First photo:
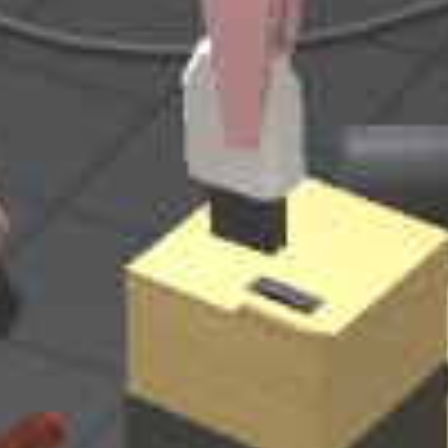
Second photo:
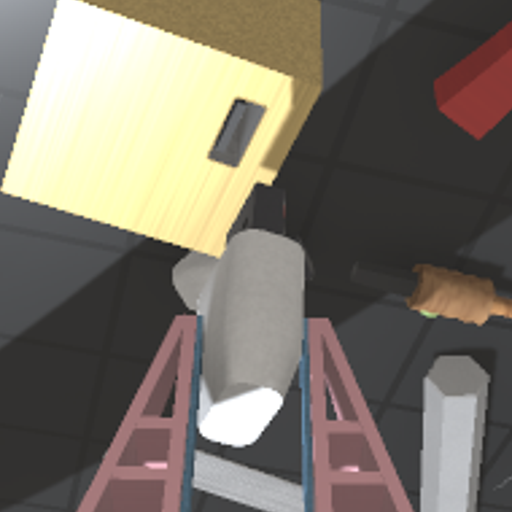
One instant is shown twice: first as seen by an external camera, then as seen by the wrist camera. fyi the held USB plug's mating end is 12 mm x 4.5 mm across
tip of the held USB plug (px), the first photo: (249, 240)
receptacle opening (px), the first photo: (285, 295)
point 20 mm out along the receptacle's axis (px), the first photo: (285, 190)
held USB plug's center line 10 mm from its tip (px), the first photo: (246, 186)
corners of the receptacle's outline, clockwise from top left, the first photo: (244, 289), (261, 275), (325, 301), (308, 315)
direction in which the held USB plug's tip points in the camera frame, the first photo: [0.07, 0.85, 0.53]
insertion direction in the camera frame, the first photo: [0.03, 0.83, 0.55]
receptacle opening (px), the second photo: (236, 133)
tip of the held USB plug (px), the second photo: (255, 212)
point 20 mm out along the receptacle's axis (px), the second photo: (229, 223)
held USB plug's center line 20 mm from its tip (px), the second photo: (247, 321)
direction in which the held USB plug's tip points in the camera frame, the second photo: [0.03, -0.70, 0.72]
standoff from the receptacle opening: 11.9 mm
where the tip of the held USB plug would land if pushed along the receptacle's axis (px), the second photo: (257, 160)
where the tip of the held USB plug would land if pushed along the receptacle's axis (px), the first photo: (248, 302)
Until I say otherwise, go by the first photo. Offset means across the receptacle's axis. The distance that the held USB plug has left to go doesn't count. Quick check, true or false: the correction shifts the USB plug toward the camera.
False
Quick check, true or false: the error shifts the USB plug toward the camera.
True
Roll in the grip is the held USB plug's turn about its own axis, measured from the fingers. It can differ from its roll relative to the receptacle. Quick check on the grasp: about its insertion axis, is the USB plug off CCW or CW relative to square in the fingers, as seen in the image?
CW
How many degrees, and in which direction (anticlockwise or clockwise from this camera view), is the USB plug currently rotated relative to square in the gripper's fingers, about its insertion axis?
21°, clockwise
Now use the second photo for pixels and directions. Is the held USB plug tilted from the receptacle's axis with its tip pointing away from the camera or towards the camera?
towards
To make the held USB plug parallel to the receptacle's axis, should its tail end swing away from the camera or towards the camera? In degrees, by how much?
3° towards
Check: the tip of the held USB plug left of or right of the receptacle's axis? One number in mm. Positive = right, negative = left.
3.5
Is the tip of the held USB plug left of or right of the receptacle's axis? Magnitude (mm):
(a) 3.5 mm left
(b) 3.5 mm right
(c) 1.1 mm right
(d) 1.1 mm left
b
